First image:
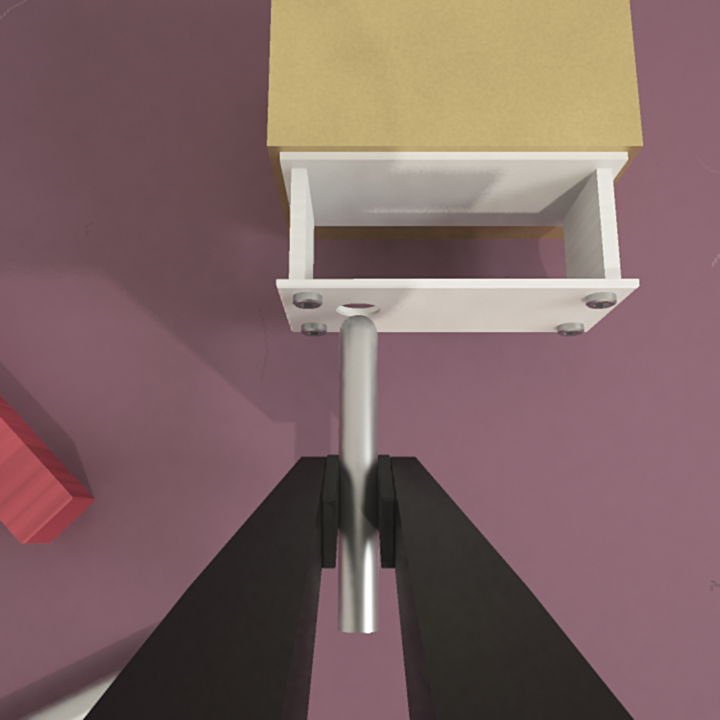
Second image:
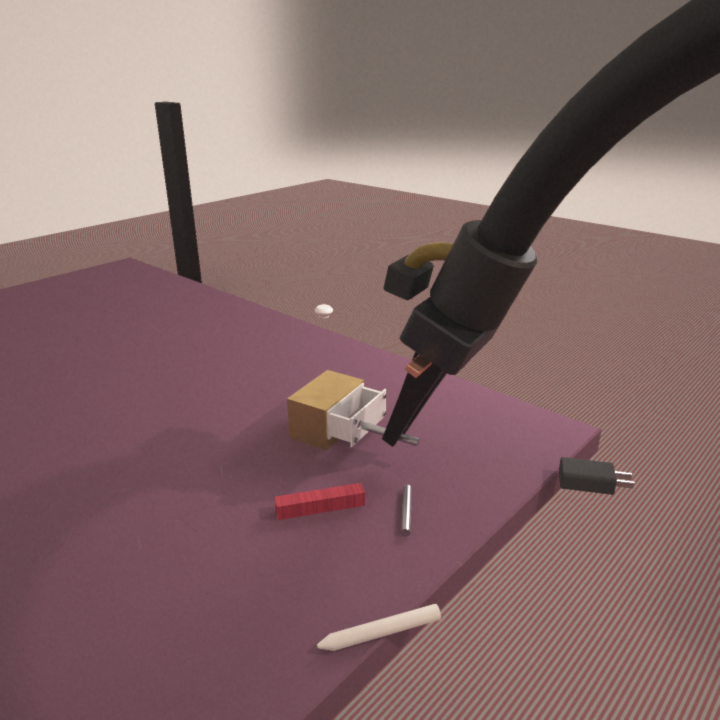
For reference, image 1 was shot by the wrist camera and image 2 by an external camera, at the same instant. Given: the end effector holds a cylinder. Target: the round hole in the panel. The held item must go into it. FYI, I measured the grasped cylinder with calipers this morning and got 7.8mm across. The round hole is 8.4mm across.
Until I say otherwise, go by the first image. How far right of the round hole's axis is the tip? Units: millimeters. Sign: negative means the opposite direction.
0.0

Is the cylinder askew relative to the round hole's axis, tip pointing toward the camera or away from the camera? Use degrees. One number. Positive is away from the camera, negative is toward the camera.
0

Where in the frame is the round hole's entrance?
[358, 310]

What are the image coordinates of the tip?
[358, 315]

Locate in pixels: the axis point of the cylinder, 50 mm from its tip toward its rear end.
[358, 566]

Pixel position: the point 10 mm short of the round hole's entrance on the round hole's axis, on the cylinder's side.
[358, 356]

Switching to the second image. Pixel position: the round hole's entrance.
[360, 424]

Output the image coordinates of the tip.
[361, 424]

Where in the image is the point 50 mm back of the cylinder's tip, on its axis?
[407, 439]

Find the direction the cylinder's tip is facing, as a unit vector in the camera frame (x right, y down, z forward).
[-0.86, -0.22, 0.46]

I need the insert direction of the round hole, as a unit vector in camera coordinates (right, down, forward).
[-0.86, -0.22, 0.46]

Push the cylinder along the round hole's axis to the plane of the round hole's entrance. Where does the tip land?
[360, 424]

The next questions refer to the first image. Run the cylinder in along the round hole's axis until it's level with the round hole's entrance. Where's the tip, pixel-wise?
[358, 309]
